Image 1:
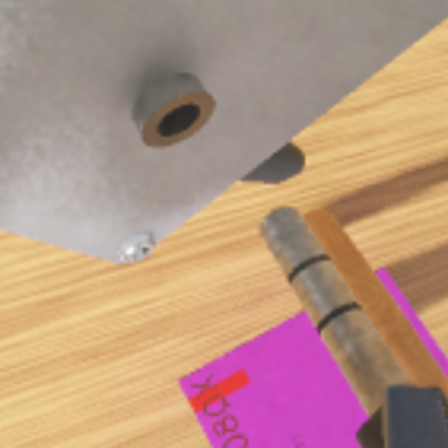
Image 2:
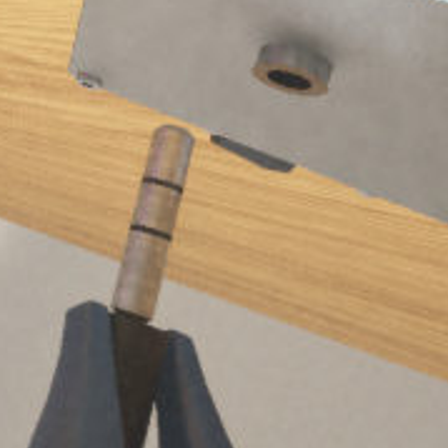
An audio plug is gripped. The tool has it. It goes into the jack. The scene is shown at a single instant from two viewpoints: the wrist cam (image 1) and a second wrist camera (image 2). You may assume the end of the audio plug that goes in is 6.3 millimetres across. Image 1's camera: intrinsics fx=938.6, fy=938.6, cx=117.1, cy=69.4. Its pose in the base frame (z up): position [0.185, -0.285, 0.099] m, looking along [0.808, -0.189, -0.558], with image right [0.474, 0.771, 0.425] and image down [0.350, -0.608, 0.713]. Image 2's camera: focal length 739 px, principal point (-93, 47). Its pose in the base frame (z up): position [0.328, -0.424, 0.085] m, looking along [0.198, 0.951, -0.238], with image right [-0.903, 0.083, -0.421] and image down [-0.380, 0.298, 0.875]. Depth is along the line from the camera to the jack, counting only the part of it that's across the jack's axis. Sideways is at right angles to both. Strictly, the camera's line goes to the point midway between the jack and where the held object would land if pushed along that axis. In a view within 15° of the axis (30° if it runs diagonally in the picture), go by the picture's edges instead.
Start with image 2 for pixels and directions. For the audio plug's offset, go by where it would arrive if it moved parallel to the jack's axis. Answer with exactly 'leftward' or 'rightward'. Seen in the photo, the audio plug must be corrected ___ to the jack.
rightward

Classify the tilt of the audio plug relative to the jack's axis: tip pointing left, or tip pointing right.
Left

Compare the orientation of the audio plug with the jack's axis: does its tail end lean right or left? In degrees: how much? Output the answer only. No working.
Right, 6 degrees
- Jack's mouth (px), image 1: (178, 120)
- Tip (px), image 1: (275, 217)
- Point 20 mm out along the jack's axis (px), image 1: (253, 240)
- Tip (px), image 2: (175, 129)
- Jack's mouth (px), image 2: (288, 79)
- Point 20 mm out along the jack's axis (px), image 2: (249, 196)
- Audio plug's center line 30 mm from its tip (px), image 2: (129, 318)
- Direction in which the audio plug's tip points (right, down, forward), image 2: [0.32, -0.91, 0.26]
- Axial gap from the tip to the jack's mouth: 14 mm
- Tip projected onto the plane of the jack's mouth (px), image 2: (204, 51)
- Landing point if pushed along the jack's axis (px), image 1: (225, 140)

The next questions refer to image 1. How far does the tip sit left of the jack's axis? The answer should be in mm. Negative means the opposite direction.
-4

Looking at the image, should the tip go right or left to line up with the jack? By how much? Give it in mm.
Left, 4 mm
